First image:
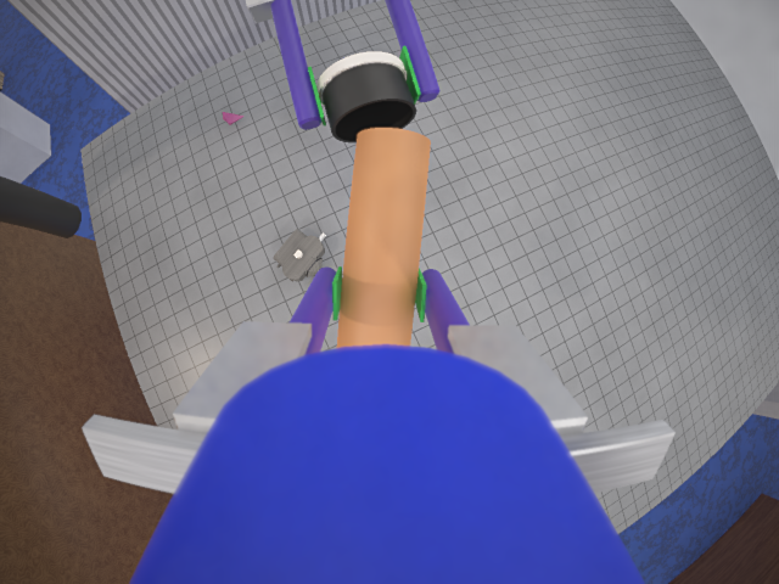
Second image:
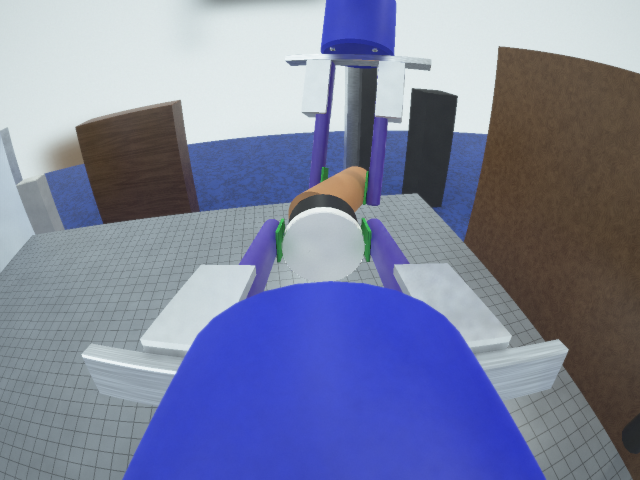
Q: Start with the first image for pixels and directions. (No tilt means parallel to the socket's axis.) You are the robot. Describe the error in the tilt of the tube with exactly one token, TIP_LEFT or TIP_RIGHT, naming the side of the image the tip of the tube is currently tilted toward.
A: TIP_RIGHT
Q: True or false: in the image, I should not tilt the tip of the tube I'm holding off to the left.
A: False
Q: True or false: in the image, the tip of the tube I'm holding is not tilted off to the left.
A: True
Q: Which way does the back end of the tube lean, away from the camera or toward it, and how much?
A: Away from the camera, 5 degrees.
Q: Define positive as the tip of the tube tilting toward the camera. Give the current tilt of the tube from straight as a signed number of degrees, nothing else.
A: 5
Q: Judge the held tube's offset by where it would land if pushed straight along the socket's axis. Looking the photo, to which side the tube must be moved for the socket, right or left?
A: Left
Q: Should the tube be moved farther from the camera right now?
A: No
